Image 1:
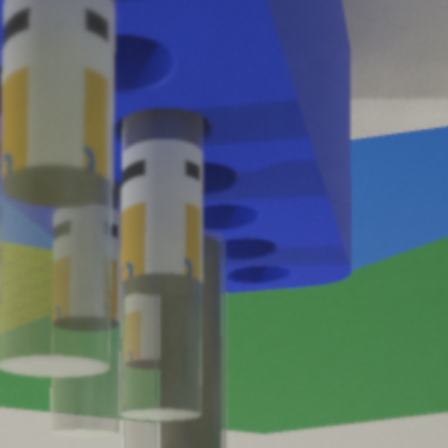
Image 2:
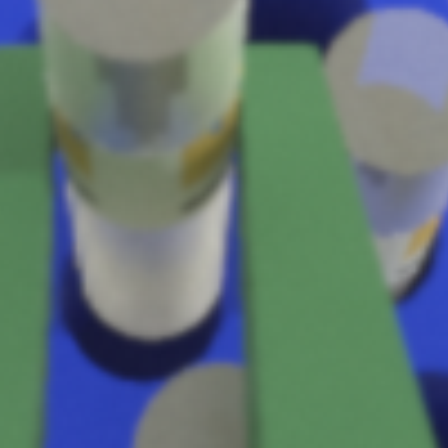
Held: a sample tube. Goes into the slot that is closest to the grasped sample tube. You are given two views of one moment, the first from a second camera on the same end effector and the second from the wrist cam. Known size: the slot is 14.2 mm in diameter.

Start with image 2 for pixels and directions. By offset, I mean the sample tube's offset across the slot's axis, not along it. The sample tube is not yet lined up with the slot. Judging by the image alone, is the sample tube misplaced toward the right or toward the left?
Toward the right
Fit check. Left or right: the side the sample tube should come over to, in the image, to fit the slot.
Left
